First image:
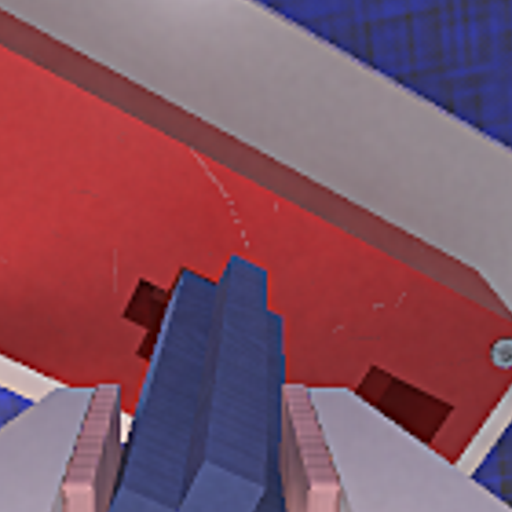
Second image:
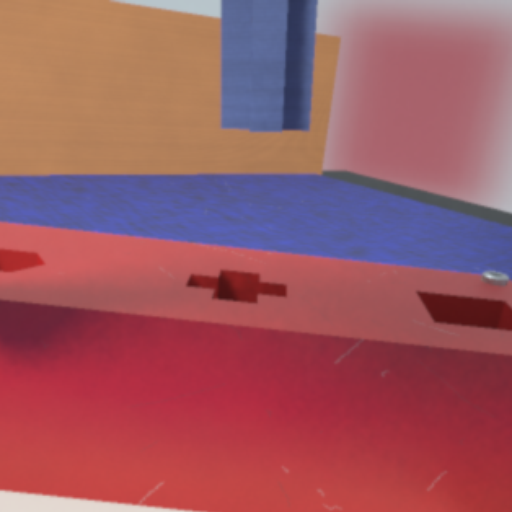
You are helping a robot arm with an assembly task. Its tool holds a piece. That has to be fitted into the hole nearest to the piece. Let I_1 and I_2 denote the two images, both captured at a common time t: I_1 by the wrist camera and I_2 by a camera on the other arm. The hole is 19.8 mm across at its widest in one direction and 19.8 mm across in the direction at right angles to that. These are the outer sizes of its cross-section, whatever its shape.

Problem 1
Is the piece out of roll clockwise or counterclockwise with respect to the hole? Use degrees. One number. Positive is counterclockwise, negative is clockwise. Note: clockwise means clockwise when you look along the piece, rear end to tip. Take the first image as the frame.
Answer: 3
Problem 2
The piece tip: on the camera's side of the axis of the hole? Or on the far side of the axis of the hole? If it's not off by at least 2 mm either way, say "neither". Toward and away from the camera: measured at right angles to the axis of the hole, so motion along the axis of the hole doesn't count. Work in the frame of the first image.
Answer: Camera's side
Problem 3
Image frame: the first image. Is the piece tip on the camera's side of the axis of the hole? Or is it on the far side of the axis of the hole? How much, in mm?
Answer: 11.5 mm to the camera's side
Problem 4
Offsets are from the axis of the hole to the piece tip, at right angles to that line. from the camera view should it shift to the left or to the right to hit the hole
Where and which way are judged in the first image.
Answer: to the left
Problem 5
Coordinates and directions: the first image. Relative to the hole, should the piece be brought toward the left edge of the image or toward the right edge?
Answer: It should be brought toward the left edge.
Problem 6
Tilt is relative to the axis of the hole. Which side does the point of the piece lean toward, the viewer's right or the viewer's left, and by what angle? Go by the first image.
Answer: The viewer's right, 3°
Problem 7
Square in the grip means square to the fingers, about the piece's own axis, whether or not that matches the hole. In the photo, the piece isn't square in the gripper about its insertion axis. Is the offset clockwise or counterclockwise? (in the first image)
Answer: Clockwise
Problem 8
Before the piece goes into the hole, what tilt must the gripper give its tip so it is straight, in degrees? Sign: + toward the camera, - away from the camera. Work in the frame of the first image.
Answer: +2°
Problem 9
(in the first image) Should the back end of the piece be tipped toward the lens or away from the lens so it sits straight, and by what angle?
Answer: Away from the lens, 2°
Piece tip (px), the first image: (225,310)
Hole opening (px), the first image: (177,321)
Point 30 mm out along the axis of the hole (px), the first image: (174,381)
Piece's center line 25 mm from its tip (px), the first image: (219,360)
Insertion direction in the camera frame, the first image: [0.00, -0.46, 0.89]
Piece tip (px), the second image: (264,128)
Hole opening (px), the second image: (237,285)
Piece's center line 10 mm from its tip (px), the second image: (266,72)
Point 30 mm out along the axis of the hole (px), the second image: (252,123)
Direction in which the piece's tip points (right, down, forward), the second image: [-0.02, 0.90, 0.44]
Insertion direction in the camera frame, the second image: [-0.10, 0.89, 0.45]
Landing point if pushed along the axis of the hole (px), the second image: (250,267)
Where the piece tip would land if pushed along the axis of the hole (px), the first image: (222,261)
